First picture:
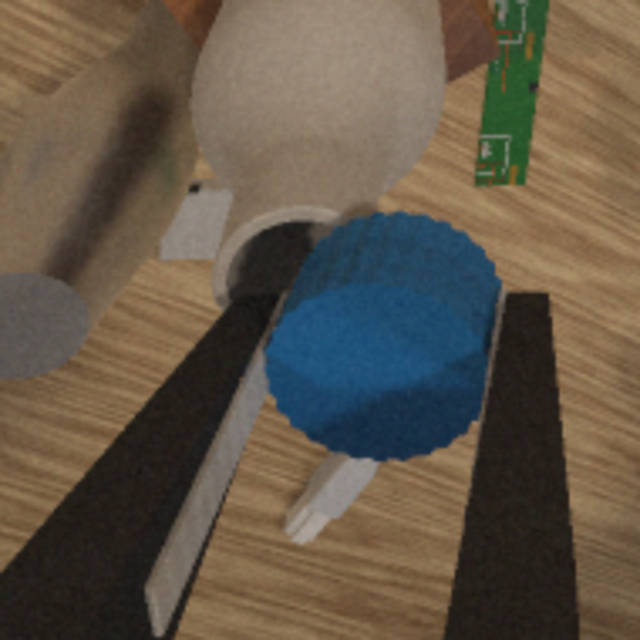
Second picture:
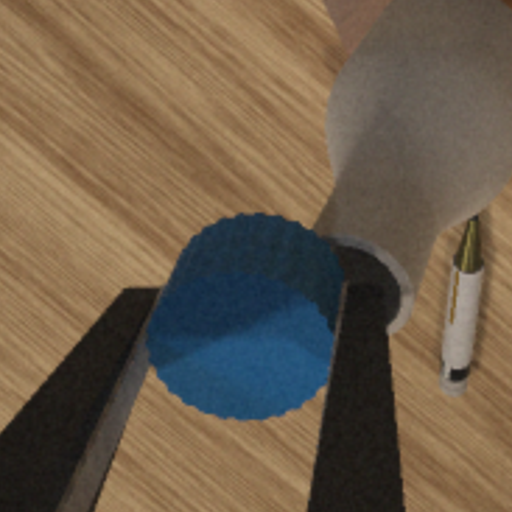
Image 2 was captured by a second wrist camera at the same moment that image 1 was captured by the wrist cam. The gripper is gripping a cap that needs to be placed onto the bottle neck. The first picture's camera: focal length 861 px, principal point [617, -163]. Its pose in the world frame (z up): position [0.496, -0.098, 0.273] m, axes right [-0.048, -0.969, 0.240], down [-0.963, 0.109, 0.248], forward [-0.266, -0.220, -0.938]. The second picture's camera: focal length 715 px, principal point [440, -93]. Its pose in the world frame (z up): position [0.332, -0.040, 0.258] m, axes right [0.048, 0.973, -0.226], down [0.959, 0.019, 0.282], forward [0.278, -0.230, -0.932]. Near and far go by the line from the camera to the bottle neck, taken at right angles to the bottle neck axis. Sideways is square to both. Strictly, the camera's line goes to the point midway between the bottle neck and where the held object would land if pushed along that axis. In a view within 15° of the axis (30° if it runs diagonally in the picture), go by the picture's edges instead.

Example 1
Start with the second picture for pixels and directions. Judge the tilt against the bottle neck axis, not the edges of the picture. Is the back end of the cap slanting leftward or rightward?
It slants rightward.

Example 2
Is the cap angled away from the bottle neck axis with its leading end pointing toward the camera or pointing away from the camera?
away

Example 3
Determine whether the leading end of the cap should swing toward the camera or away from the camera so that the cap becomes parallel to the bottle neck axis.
toward

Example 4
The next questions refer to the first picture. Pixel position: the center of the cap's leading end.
[401, 296]

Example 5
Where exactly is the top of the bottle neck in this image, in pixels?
[295, 276]

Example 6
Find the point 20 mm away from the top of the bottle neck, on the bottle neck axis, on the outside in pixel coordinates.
[273, 418]

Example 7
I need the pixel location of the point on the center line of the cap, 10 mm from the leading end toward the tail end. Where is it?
[380, 366]

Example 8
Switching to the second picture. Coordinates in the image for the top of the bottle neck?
[351, 289]

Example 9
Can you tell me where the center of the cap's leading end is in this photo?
[260, 284]

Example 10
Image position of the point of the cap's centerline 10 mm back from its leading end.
[243, 341]

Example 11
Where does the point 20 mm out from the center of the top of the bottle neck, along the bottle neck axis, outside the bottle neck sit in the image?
[296, 414]

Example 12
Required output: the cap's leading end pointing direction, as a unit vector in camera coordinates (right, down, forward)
[-0.01, -0.27, 0.96]

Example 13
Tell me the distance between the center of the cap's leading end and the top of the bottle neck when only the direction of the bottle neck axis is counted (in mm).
4.2 mm

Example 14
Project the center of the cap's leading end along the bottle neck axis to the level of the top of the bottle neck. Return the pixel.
[272, 263]

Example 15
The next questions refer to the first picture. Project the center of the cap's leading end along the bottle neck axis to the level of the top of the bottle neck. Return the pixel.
[401, 272]
